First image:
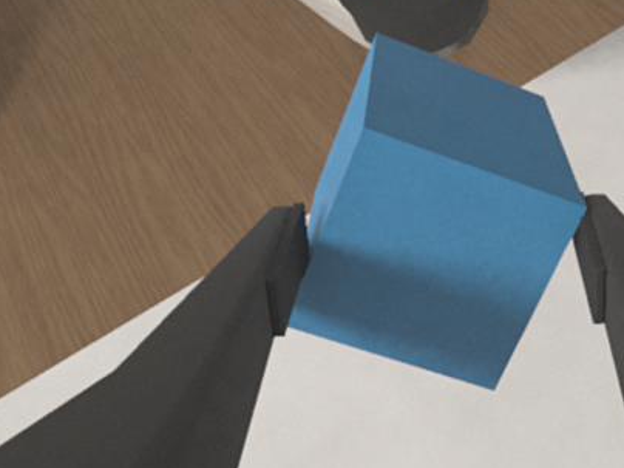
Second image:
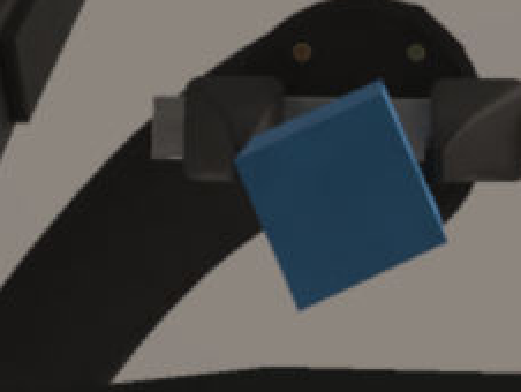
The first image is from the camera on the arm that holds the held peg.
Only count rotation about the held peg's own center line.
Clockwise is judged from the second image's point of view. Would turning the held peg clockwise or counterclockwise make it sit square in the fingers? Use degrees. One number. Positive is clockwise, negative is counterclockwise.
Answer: 25
